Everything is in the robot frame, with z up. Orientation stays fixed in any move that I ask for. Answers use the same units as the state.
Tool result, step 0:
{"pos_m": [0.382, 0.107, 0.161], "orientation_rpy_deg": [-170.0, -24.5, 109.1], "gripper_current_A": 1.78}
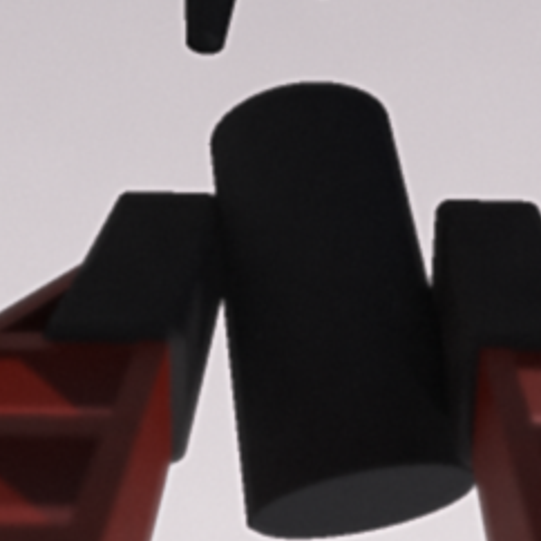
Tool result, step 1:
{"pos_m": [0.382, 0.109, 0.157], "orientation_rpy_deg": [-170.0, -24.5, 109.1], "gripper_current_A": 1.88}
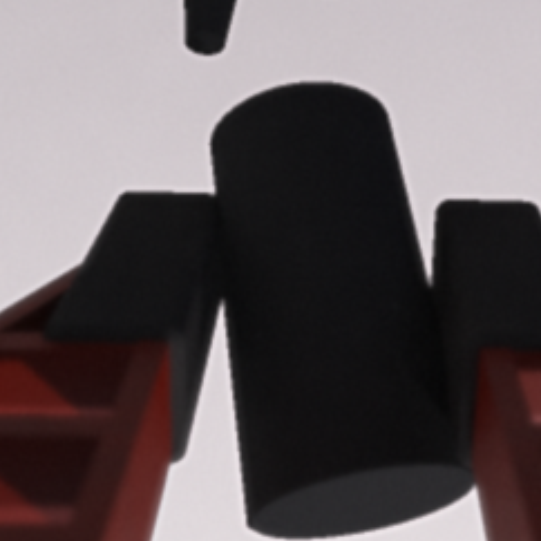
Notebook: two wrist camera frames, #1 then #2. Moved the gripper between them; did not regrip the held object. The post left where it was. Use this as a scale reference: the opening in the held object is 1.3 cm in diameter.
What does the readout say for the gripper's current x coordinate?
0.382
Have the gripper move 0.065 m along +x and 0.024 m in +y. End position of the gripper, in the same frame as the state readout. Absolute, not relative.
[0.447, 0.133, 0.157]
